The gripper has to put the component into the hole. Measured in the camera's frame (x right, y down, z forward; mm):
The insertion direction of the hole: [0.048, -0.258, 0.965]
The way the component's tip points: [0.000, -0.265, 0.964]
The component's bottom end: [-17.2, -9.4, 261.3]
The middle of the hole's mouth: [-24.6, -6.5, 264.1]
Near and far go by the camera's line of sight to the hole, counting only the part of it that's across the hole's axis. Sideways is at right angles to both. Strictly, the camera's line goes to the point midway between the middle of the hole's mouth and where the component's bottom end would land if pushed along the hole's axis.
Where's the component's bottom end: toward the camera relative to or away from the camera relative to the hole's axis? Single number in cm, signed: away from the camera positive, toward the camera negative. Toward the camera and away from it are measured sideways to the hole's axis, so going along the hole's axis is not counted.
-0.67
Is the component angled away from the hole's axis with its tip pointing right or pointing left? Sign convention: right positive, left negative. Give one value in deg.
-3
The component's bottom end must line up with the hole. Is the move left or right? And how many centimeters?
0.48 cm left
